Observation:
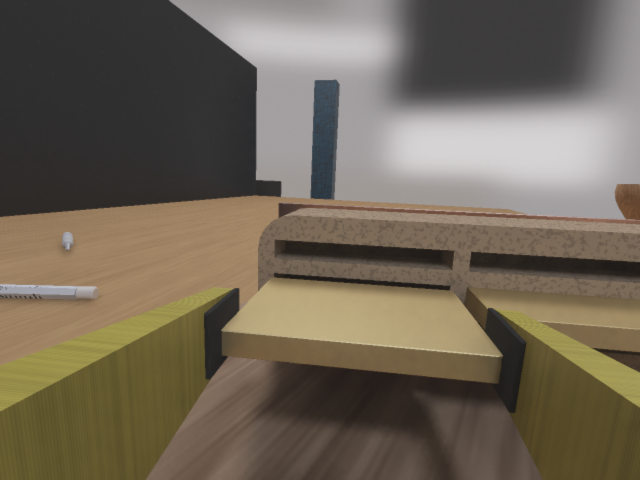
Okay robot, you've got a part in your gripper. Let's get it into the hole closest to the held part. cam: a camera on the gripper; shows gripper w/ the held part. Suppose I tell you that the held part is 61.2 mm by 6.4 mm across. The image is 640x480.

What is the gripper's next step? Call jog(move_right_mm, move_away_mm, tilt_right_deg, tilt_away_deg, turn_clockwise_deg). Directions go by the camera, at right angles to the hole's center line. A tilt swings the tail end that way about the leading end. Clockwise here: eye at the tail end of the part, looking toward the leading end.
jog(0.0, -0.2, 0, 0, 0)
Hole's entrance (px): (359, 288)
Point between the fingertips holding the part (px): (356, 325)
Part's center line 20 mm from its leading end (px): (357, 314)
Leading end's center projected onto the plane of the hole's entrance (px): (359, 289)
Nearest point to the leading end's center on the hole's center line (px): (358, 292)
